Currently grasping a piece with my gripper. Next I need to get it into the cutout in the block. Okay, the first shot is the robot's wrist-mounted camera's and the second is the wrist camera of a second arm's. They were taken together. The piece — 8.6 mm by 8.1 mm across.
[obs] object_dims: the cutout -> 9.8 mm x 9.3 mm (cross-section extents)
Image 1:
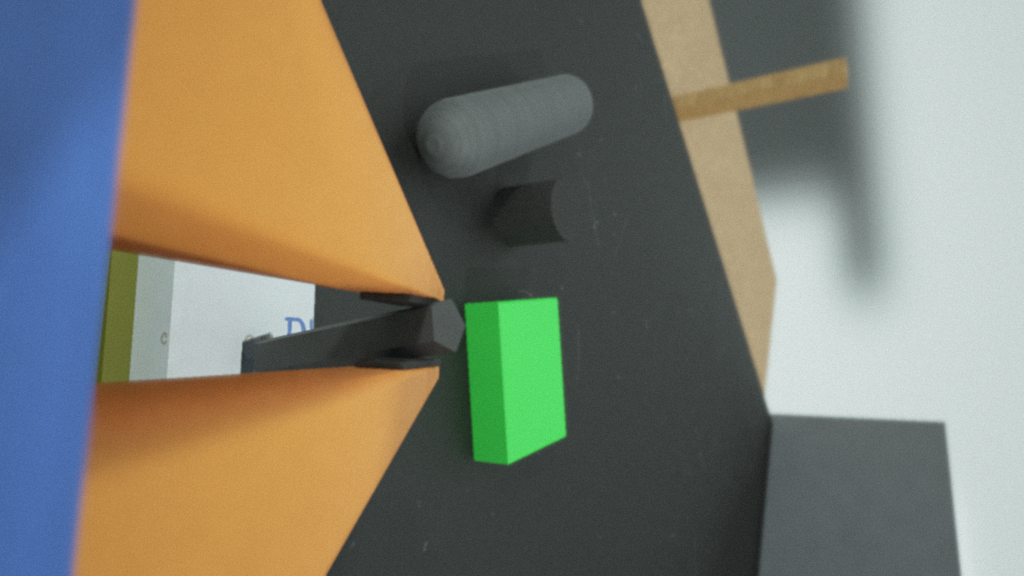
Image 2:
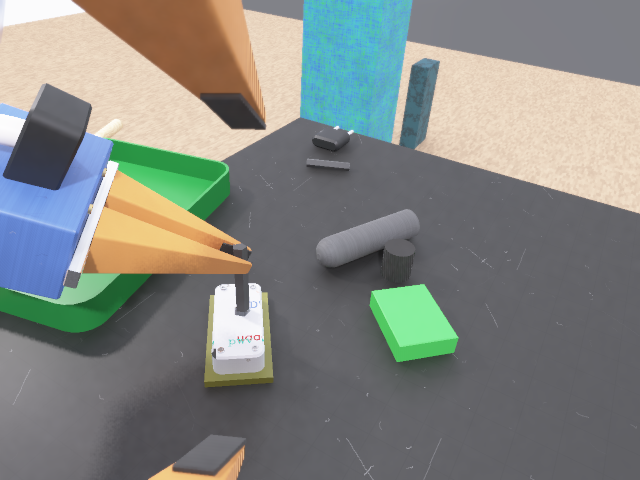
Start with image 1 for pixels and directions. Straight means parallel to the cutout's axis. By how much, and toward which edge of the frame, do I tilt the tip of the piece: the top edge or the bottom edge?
7° toward the top edge

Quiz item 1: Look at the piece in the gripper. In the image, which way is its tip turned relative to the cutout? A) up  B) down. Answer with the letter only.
B

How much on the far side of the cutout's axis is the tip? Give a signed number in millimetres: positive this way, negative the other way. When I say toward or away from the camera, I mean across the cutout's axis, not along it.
0.5

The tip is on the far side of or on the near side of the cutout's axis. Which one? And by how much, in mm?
Far side, 0.5 mm
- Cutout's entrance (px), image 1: (262, 358)
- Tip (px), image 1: (270, 358)
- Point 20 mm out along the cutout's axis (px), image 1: (331, 359)
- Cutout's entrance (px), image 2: (241, 310)
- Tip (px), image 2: (242, 308)
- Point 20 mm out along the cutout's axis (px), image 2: (240, 286)
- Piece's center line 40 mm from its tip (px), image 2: (239, 253)
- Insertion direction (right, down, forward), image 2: [-0.06, 0.82, 0.58]
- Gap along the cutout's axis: 2.0 mm
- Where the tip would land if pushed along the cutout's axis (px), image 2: (242, 310)
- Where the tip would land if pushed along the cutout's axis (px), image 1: (264, 358)
